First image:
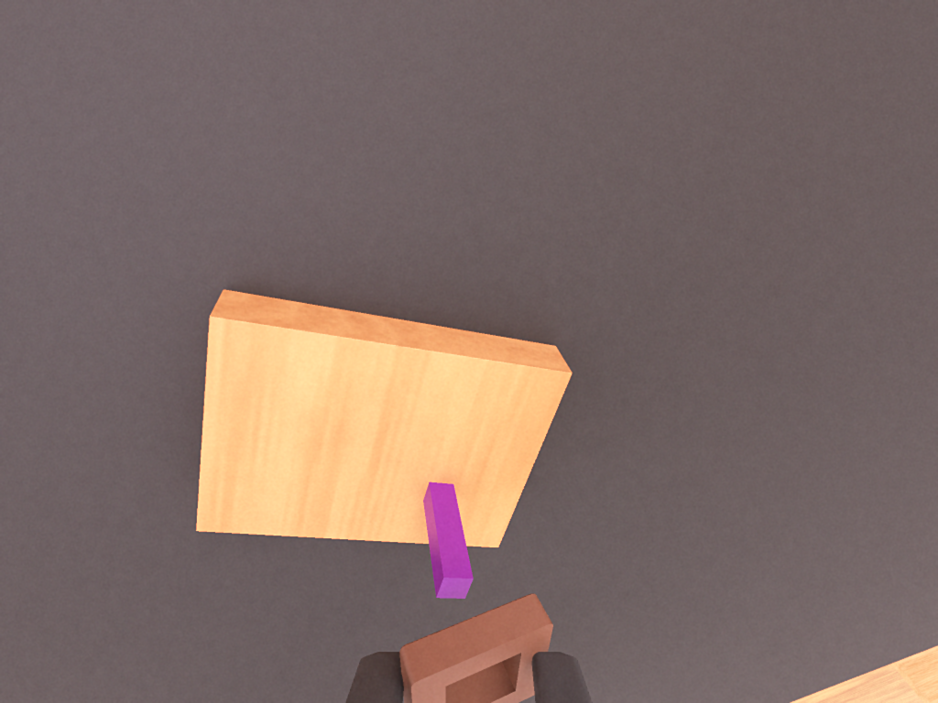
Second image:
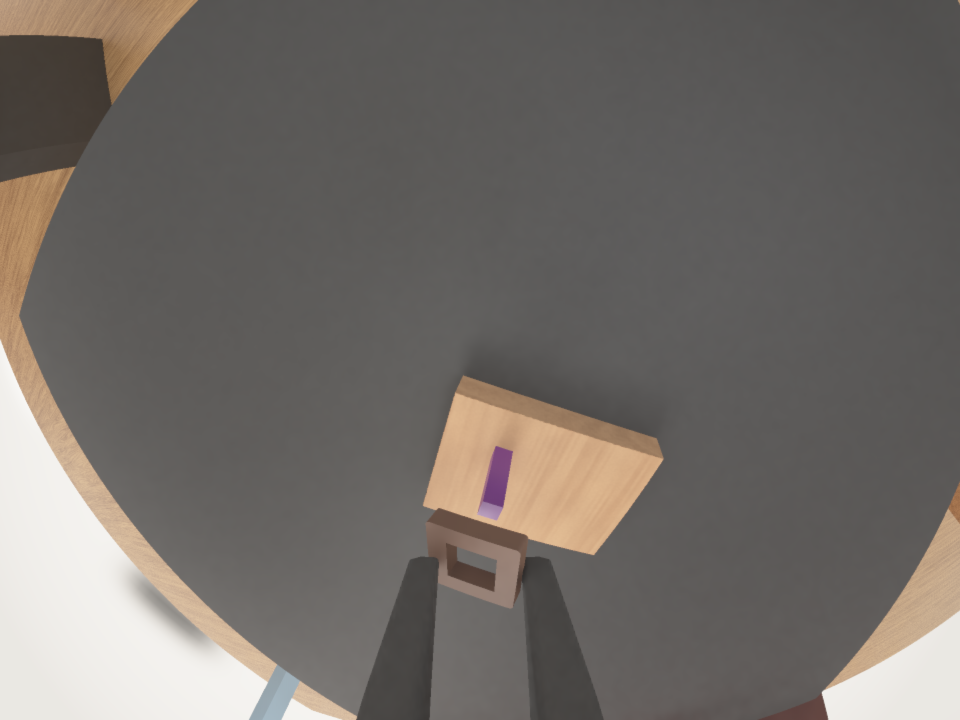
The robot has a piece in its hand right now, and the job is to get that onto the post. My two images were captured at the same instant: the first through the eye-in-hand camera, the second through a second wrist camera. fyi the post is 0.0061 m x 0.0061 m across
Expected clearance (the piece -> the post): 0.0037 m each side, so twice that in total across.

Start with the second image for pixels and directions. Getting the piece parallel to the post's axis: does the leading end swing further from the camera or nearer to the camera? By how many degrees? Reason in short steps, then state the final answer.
Leading end at (480, 552)
10 mm back along its center line: (463, 579)
If it were straight, that would be at (473, 583)
The difference has a component of 0.9 px nearer to the camera
At about 2.09 px/mm, that's 0.9 / 2.09 = 0.4 mm
Its tail end leans asin(0.4 / 10) = 2° that way, so its leading end points further from the camera
Final answer: Nearer, 2 deg

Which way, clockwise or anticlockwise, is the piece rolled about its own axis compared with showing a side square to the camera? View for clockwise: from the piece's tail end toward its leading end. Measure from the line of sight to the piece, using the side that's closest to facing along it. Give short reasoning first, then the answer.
Across its leading end, its midline runs from (438, 538) to (524, 566)
Square to the camera, that would run from (440, 529) to (520, 574)
So it's rolled about 18° anticlockwise
Final answer: Anticlockwise

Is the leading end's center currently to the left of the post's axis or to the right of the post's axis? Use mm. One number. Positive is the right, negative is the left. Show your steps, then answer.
Leading end at (480, 552), post at (490, 511)
Gap along the axis ≈ 14.5 mm
Pushed straight on, it lands at (488, 514)
Its miss has a component of 0.6 px to the left
Scale that way ≈ 3.5 px/mm
Offset = 0.6 / 3.5 = 0.2 mm
Final answer: -0.2

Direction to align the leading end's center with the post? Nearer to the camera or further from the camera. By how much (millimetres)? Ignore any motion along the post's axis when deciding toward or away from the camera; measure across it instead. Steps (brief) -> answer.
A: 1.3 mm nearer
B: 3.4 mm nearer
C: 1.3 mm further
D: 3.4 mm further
The second image: leading end at (480, 552), post at (490, 511)
The first image: leading end at (468, 655), post at (454, 588)
Let g be the gap along the axis, d the offset away from the second image's camera, and s the offset to the right in the second image
s ≈ -0.2 mm
In the second image it looks 11.5 mm out along the axis: 0.73 g + 0.68 d = 11.5
In the first image it looks 11.0 mm out along the axis: 0.81 g - 0.57 d - 0.13 s = 11.0
Solving: g = 14.5 mm, d = 1.3 mm
Final answer: A

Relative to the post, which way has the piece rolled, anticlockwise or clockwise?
Anticlockwise

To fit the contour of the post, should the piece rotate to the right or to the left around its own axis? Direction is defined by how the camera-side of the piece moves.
Right
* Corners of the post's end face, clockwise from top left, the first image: (443, 577), (473, 578), (465, 598), (436, 597)
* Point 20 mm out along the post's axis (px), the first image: (472, 691)
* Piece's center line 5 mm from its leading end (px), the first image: (480, 683)
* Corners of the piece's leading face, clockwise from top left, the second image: (437, 506), (529, 534), (520, 593), (440, 566)
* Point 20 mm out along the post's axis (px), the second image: (477, 566)
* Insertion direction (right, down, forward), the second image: [0.17, -0.41, 0.89]
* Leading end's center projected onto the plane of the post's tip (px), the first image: (456, 583)
